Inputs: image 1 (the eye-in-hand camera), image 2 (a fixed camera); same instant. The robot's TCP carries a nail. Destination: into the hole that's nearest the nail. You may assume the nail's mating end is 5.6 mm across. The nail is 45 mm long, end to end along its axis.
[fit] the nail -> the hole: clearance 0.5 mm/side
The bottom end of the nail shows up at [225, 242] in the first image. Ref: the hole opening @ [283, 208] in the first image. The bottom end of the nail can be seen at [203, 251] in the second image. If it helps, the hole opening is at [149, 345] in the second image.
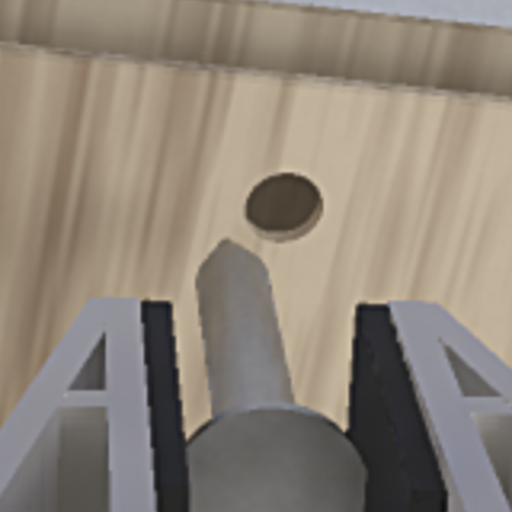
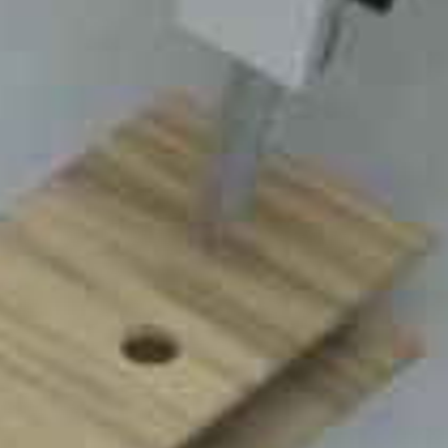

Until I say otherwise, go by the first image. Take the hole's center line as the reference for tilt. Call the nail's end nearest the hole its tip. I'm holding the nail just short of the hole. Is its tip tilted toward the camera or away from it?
Away from the camera.
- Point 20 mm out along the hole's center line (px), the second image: [161, 199]

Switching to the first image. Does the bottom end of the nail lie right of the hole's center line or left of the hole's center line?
Left
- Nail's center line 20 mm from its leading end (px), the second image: [247, 107]
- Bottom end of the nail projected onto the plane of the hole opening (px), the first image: [211, 186]
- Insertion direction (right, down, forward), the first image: [-0.02, -0.52, 0.85]

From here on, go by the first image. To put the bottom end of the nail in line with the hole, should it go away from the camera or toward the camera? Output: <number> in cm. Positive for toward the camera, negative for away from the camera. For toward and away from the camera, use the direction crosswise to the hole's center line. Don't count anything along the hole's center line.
-0.39

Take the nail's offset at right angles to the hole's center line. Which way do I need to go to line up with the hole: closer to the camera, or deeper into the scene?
Deeper into the scene.

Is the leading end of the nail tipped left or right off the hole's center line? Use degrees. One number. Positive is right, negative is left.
+2
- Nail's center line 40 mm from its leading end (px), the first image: [263, 464]
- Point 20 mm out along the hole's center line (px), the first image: [322, 330]
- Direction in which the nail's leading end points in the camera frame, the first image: [0.06, -0.39, 0.92]
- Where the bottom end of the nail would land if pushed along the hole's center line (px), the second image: [197, 321]
